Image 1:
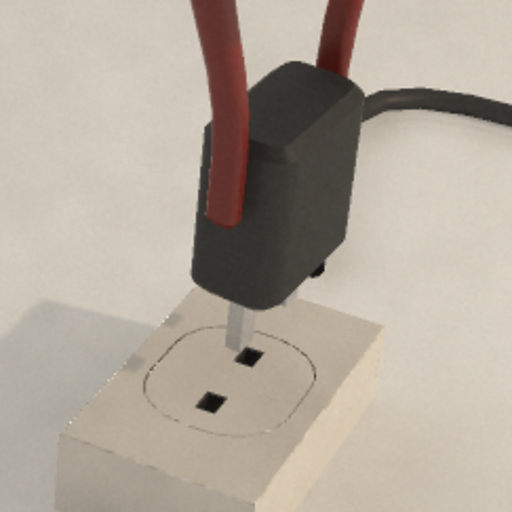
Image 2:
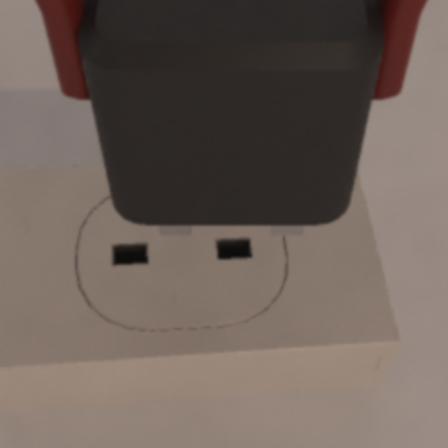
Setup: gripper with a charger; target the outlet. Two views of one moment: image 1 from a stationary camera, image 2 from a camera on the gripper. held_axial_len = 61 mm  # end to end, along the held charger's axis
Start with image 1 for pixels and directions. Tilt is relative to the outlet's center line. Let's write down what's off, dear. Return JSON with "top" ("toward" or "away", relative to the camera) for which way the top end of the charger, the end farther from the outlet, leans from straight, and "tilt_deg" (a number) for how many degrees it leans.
{"top": "toward", "tilt_deg": 3.5}
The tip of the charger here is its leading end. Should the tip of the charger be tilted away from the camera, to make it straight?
No
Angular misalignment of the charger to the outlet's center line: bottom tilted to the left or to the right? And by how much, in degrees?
right, 0.4 deg
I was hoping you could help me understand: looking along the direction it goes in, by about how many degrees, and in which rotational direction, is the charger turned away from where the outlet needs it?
5.6° clockwise
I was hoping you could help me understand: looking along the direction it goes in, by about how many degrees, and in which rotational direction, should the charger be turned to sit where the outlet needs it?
5.6° counterclockwise
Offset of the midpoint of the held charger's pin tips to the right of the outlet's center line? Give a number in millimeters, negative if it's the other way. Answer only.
+6
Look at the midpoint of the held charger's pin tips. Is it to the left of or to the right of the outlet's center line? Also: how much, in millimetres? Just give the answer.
right, 6 mm
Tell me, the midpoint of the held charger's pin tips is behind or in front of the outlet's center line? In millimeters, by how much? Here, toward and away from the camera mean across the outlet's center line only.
behind, 8 mm
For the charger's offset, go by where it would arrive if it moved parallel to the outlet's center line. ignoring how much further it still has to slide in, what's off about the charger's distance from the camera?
it's too far
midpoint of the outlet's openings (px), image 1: (230, 379)
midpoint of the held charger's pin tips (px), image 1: (261, 321)
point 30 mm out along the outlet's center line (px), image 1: (243, 271)
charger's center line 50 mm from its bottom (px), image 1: (282, 142)
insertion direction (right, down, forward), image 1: [-0.07, 0.88, 0.47]
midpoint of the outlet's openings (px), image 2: (182, 251)
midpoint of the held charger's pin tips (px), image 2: (231, 228)
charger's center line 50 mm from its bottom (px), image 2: (231, 50)
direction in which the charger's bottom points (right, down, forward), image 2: [0.00, 0.61, 0.79]
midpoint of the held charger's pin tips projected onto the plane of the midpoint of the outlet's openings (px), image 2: (228, 259)
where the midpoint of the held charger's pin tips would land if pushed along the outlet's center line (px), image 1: (256, 363)
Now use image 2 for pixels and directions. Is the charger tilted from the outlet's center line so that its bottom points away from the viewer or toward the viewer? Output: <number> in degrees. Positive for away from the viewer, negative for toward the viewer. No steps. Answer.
+1.2
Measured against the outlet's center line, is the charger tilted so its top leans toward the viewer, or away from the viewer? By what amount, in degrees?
toward, 1.2 deg
